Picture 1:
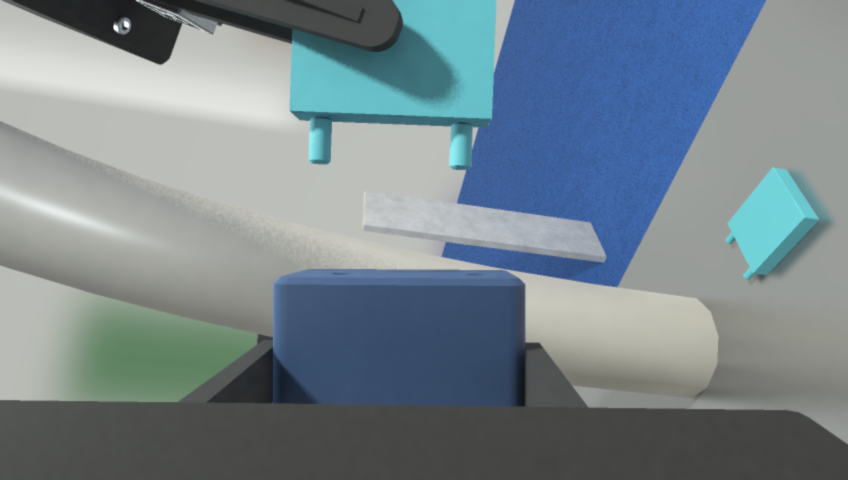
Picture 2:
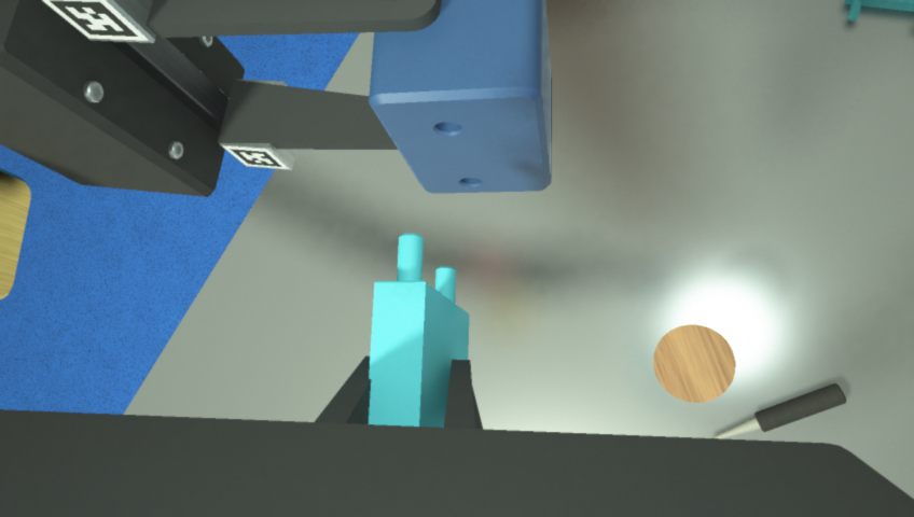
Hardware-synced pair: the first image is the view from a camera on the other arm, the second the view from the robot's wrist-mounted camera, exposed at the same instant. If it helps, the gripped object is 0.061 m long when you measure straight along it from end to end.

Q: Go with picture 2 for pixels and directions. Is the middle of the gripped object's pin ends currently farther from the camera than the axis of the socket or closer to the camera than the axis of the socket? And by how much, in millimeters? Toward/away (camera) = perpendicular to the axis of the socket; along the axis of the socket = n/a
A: 3.9 mm closer
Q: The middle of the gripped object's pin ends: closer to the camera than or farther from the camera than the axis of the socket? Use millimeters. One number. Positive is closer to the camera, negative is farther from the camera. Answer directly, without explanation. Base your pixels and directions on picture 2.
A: 3.9
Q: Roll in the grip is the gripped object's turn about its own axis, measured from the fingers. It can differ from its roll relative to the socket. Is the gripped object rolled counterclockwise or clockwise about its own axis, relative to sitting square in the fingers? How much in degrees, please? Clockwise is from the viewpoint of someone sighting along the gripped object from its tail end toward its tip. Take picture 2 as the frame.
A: 11° counterclockwise
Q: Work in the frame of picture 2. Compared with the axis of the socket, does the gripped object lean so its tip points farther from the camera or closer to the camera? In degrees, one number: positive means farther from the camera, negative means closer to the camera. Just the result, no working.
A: -2
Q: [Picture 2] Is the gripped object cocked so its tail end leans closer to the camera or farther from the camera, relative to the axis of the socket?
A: Farther
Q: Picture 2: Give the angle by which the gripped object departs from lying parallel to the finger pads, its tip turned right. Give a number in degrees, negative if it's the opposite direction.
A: 0
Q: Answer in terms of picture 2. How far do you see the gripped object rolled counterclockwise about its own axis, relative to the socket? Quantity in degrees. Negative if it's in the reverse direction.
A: 2
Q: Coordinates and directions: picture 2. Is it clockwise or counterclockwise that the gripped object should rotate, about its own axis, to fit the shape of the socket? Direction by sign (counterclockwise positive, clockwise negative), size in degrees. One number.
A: -2
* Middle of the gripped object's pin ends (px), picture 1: (389, 166)
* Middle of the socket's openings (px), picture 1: (412, 274)
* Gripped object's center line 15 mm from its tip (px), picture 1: (392, 100)
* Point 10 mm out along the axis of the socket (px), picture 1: (412, 231)
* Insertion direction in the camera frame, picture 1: [0.00, 1.00, 0.01]
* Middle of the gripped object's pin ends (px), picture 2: (430, 253)
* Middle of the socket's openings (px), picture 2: (460, 158)
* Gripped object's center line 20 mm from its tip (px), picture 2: (426, 343)
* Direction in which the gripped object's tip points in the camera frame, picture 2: [0.03, -0.98, 0.21]
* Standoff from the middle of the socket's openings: 24.8 mm
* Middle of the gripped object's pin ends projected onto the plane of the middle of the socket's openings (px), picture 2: (435, 150)
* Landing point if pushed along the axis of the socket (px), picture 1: (389, 275)
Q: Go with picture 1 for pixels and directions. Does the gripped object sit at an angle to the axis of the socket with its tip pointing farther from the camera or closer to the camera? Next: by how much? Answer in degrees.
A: 0°
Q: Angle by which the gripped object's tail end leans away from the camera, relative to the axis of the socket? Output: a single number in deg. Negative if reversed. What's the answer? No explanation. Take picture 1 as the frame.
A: 0
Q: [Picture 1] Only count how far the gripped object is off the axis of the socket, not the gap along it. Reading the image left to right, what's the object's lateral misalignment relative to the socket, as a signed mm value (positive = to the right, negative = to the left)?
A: -5.4 mm
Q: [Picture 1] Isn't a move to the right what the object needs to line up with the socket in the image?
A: Yes
